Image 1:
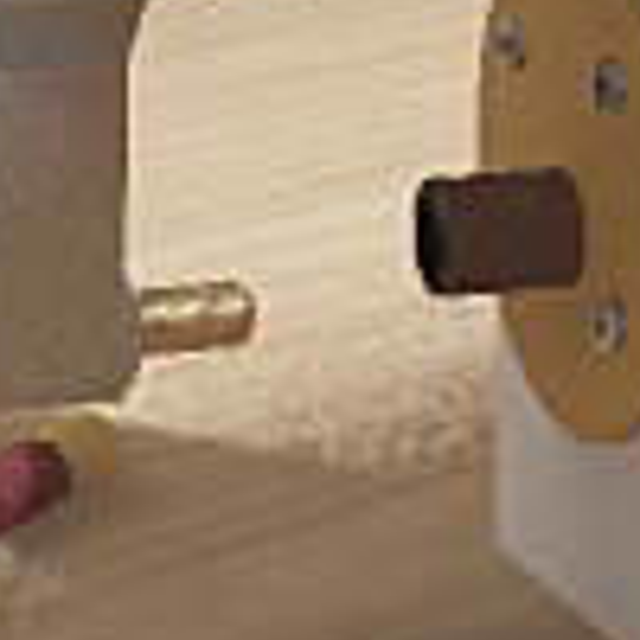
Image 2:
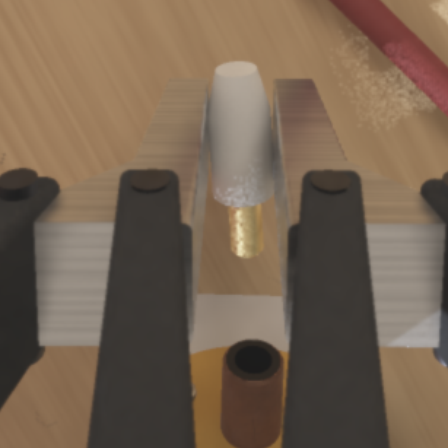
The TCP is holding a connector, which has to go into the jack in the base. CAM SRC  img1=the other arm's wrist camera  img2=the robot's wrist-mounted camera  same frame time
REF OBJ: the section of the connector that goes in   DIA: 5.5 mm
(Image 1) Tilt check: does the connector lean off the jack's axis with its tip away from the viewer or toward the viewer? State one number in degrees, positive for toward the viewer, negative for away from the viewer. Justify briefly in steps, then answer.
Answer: If it were straight, the connector would be seen about 75° from end-on
It's seen about 70° from end-on
Its tail end leans 75 - 70 = 5° toward the viewer, so its tip points away from the viewer
Final answer: -5
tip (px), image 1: [247, 312]
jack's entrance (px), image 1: [429, 238]
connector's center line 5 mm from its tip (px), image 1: [190, 318]
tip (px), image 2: [247, 250]
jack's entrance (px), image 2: [253, 359]
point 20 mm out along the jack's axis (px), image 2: [257, 246]
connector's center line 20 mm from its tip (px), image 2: [240, 138]
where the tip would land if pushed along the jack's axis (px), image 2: [244, 339]
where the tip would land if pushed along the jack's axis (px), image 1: [435, 294]
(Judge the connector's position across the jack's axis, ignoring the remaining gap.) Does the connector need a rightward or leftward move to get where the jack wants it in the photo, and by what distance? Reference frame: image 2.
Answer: Rightward, 1.6 mm
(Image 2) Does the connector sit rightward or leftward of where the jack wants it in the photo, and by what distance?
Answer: Leftward, 1.6 mm
